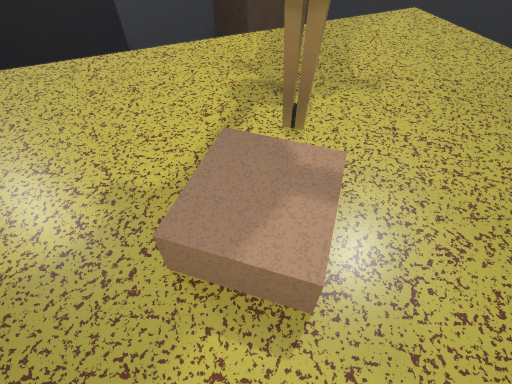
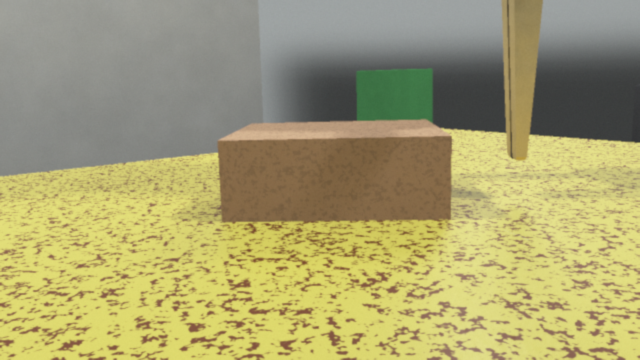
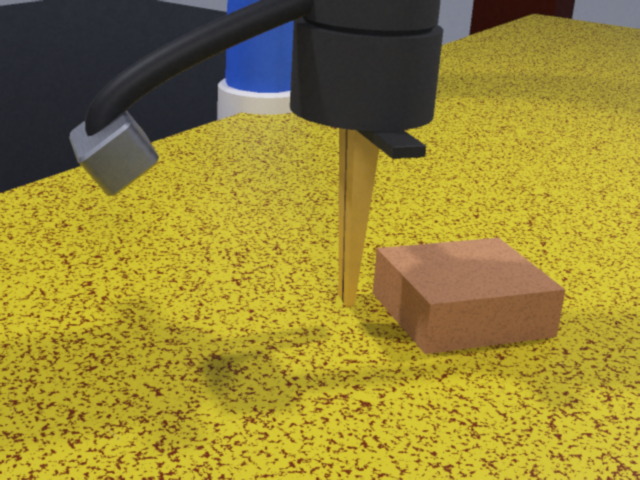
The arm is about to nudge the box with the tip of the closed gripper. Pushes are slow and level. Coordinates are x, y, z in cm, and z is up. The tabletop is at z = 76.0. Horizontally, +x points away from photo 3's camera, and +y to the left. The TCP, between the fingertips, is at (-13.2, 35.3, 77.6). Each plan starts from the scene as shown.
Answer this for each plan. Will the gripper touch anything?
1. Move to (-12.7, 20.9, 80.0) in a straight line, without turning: Yes
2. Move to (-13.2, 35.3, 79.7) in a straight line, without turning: No
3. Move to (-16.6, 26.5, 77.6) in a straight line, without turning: Yes
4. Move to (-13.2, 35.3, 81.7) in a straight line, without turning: No
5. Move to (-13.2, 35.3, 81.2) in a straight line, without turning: No
